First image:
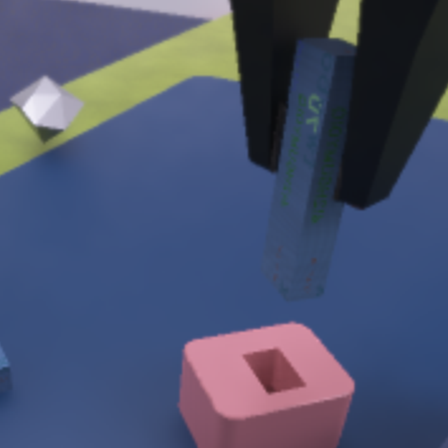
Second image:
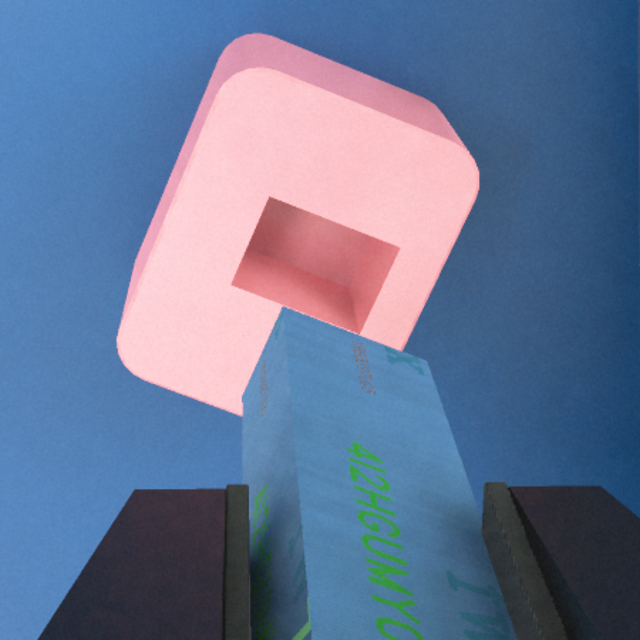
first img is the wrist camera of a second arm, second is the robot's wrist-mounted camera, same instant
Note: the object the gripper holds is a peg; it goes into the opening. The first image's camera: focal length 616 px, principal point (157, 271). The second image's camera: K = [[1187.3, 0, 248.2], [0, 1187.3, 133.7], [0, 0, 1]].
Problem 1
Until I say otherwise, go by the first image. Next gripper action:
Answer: It's lined up and straight, so push it straight in.

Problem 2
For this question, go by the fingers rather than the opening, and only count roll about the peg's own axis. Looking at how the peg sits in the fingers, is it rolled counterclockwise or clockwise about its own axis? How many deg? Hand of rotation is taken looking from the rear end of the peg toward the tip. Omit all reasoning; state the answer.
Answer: 23° clockwise
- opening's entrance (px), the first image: (273, 369)
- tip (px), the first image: (290, 283)
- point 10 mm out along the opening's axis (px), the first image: (279, 338)
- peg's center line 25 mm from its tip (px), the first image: (310, 181)
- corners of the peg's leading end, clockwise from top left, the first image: (260, 270), (293, 265), (322, 296), (287, 302)
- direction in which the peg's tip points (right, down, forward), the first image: [-0.05, 0.84, 0.54]
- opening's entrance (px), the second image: (315, 266)
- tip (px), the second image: (334, 378)
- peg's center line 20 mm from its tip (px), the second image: (357, 514)
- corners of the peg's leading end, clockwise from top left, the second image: (282, 305), (427, 360), (384, 448), (242, 395)
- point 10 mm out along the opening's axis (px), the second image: (321, 304)
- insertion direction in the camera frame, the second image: [-0.01, -0.26, 0.97]
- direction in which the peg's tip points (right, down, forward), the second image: [-0.01, -0.26, 0.97]
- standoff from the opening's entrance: 26 mm
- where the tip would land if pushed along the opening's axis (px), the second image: (315, 265)
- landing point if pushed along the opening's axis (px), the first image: (273, 369)
